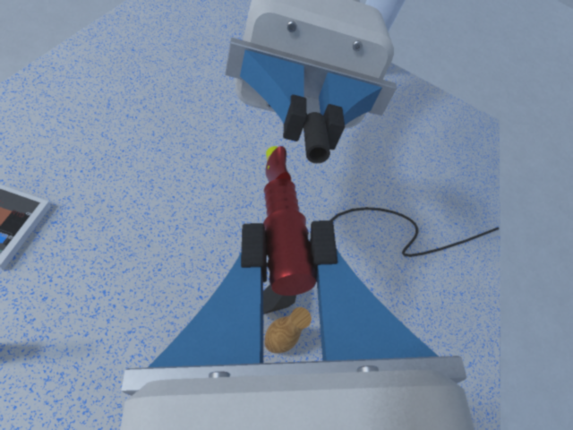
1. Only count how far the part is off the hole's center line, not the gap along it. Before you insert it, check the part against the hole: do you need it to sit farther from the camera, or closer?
Farther
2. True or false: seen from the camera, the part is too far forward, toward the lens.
True
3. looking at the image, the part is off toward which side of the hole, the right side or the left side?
the left side
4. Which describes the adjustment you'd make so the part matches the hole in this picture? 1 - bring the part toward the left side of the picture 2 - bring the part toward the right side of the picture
2
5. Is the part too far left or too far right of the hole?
left
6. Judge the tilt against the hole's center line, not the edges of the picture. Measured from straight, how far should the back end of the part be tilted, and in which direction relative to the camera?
4°, toward the camera
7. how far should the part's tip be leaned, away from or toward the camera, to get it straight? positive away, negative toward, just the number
+4°
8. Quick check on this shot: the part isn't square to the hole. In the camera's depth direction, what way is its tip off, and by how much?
Toward the camera, 4°
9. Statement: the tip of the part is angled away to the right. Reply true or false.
false
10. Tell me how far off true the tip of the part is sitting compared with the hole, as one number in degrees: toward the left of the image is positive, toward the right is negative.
5°
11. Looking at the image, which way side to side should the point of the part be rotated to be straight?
Right
